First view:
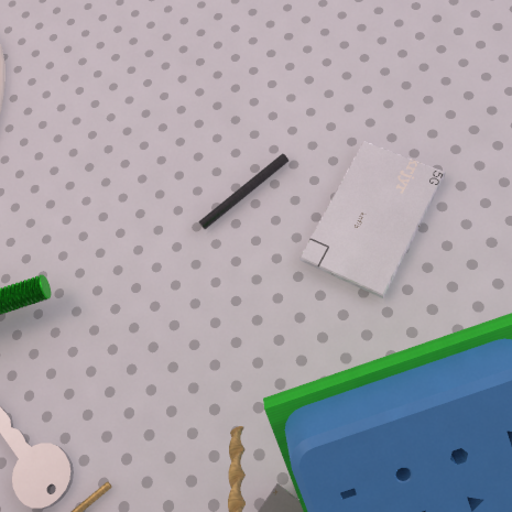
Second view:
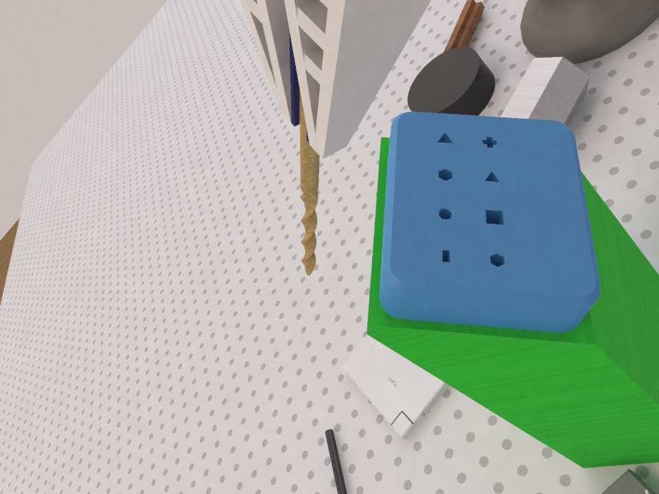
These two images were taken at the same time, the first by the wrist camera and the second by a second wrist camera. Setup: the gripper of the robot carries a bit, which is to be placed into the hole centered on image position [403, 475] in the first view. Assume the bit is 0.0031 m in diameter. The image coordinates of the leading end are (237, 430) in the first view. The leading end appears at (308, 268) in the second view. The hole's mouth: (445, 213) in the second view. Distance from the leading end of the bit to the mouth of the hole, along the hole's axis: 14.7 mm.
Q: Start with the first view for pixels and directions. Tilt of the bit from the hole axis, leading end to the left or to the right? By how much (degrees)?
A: right, 3°
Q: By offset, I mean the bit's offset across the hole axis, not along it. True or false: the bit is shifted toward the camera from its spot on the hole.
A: True
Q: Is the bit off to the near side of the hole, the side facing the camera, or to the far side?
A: near
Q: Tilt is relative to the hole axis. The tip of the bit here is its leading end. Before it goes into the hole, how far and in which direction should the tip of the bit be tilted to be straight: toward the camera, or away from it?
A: 3° away from the camera
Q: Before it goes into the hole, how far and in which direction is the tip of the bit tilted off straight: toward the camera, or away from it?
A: 3° toward the camera
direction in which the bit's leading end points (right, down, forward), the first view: [0.00, -0.27, 0.96]
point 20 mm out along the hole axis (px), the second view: (459, 160)
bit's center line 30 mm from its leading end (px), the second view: (309, 185)
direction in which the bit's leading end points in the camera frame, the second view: [-0.04, 0.50, 0.86]
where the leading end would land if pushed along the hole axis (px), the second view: (310, 302)
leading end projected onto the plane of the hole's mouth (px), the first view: (234, 395)
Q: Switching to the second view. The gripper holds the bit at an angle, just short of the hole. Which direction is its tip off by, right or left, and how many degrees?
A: Left, 3 degrees
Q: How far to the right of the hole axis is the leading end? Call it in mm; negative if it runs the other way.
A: -30
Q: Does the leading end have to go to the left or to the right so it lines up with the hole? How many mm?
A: right, 30 mm
